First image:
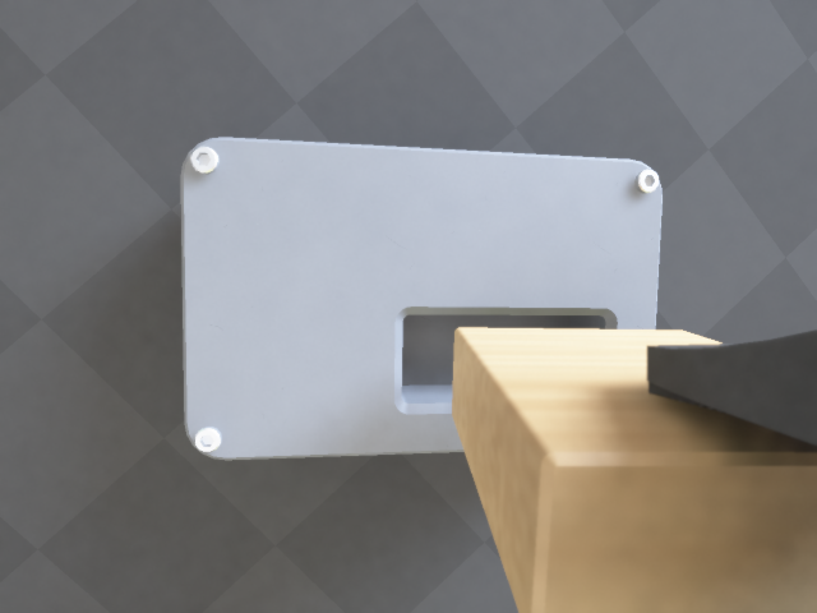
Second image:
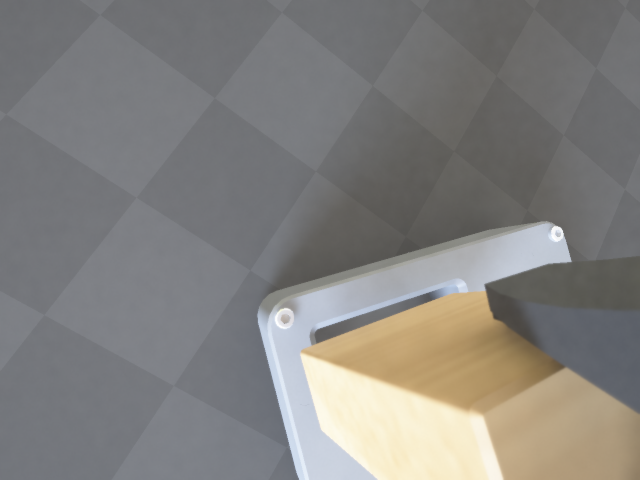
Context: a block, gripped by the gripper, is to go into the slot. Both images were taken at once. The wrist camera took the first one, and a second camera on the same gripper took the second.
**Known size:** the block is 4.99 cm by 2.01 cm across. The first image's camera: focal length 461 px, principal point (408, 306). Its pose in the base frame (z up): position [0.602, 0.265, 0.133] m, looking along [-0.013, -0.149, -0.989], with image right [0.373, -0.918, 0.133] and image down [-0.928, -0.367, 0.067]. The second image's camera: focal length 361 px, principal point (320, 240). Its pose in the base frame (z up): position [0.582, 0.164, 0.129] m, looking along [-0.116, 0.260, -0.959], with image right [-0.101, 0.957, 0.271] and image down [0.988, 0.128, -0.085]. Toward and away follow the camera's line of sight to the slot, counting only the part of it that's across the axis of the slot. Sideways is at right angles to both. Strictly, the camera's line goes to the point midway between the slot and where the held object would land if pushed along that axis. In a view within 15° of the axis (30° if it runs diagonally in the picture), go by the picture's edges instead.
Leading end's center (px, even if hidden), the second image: (393, 354)

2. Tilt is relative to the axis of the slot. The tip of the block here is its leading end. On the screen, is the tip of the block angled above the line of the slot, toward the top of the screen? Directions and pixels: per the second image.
No
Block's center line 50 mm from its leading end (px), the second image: (580, 393)
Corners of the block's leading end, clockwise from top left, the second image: (302, 352), (451, 296), (471, 357), (323, 427)

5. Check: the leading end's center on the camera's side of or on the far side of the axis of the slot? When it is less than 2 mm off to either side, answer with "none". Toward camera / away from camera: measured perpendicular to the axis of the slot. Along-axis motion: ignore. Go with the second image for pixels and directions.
Camera's side

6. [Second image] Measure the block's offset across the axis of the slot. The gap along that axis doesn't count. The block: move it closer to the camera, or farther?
Farther
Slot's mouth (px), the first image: (509, 360)

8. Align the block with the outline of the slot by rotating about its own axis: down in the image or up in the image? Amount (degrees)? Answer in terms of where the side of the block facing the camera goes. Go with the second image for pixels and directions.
Up, 0.3°

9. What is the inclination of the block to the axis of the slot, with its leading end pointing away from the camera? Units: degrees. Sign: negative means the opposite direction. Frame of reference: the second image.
-1.5

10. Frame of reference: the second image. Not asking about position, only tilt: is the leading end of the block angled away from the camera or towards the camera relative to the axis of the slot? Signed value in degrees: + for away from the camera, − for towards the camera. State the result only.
-1.5
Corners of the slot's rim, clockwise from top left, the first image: (404, 315), (610, 316), (606, 401), (402, 406)
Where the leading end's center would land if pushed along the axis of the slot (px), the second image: (375, 346)
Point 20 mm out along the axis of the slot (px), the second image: (439, 353)
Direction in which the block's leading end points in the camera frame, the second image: [-0.34, 0.19, 0.92]
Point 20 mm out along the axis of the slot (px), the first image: (544, 378)

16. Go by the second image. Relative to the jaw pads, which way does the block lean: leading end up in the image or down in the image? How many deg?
Down, 8.5°
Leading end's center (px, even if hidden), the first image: (566, 373)
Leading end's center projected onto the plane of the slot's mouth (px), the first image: (543, 363)
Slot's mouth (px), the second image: (401, 339)
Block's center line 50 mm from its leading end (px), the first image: (736, 505)
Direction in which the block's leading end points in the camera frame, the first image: [-0.04, -0.15, 0.99]

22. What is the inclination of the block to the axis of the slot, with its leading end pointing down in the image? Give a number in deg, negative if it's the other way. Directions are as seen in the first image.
-6.6

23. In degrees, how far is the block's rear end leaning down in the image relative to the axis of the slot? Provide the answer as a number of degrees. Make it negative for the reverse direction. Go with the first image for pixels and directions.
6.6

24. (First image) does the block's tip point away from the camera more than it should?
yes

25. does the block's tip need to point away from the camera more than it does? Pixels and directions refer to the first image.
no
